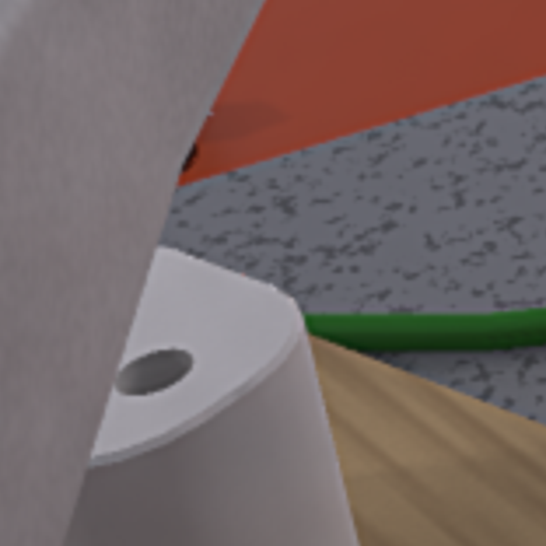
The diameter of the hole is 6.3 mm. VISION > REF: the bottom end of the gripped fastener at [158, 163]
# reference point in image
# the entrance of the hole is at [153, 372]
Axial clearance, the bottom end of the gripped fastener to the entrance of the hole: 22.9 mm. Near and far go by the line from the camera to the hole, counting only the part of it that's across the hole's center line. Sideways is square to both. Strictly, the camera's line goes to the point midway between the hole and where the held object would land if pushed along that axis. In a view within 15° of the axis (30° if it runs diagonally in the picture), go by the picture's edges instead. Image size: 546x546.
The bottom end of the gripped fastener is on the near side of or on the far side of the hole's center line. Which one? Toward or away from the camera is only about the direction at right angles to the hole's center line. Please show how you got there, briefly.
Tip at [158, 163], hole at [153, 372]
Gap along the axis ≈ 22.9 mm
Pushed straight in, it lands at [224, 410]
Its miss has a component of 59.4 px to the near side
Scale that way ≈ 6.52 px/mm
Offset = 59.4 / 6.52 = 9.1 mm
Final answer: Near side
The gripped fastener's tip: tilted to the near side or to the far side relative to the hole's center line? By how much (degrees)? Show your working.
Tip at [158, 163]
10 mm back along its center line: [131, 52]
If it were straight, that would be at [127, 47]
The difference has a component of 5.1 px to the near side
At about 5.26 px/mm, that's 5.1 / 5.26 = 1.0 mm
Its top leans asin(1.0 / 10) = 6° that way, so its tip points to the far side
Final answer: Far side, 6 deg
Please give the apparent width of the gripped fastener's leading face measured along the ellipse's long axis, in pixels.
82 px
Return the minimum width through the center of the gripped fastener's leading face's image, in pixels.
39 px
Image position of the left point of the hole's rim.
[113, 385]
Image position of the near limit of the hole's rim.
[158, 391]
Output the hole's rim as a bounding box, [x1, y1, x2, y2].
[113, 349, 193, 395]
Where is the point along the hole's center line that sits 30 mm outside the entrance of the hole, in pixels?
[64, 53]
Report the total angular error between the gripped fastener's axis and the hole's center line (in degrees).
6 deg
